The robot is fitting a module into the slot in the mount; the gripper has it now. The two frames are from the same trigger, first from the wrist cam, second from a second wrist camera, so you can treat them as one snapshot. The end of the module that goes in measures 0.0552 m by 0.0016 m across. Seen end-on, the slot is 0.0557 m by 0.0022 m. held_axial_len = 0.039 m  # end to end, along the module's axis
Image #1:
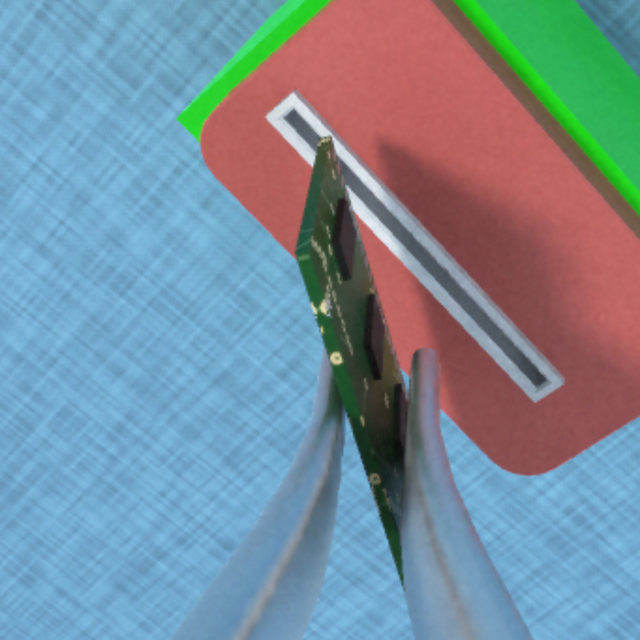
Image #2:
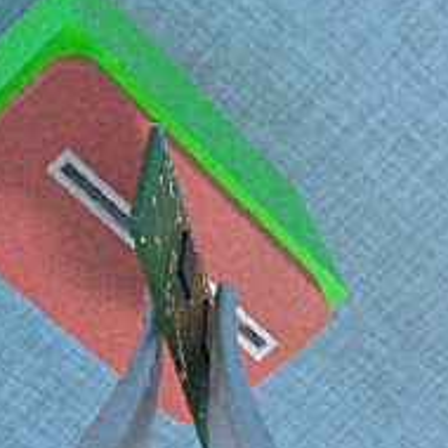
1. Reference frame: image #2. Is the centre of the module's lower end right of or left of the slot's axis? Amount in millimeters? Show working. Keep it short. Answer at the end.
Leading end at [197, 257], slot at [169, 262]
Gap along the axis ≈ 9.3 mm
Pushed straight in, it lands at [192, 235]
Its miss has a component of 27.2 px right
Scale that way ≈ 5.2 px/mm
Offset = 27.2 / 5.2 = 5.2 mm
Answer: 5.2 mm right
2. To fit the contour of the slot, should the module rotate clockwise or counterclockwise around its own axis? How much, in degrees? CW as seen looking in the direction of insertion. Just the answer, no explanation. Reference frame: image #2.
28° counterclockwise
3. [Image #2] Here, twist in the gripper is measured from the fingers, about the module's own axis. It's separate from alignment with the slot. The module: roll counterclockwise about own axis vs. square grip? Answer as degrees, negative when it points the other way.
19
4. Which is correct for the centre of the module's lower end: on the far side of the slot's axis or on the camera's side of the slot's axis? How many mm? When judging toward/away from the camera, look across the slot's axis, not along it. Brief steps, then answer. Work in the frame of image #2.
Image #2: leading end at [197, 257], slot at [169, 262]
Image #1: leading end at [379, 316], slot at [419, 255]
Let g be the gap along the axis, d the offset away from image #2's camera, and s the offset to the right in image #2
s ≈ 5.2 mm
In image #2 it looks 0.0 mm out along the axis: 0.46 g + 0.89 d - 0.03 s = 0.0
In image #1 it looks 10.0 mm out along the axis: 0.46 g - 0.81 d + 0.38 s = 10.0
Solving: g = 9.3 mm, d = -4.6 mm
Answer: 4.6 mm to the camera's side
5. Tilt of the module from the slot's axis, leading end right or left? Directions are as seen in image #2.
right
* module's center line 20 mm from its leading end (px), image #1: [375, 386]
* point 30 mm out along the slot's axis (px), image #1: [385, 359]
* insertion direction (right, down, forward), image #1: [0.15, -0.46, 0.88]
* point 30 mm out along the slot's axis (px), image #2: [183, 344]
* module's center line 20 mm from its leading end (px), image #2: [191, 316]
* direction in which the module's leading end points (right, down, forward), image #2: [0.03, -0.47, 0.88]
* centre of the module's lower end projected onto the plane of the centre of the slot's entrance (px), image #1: [390, 286]
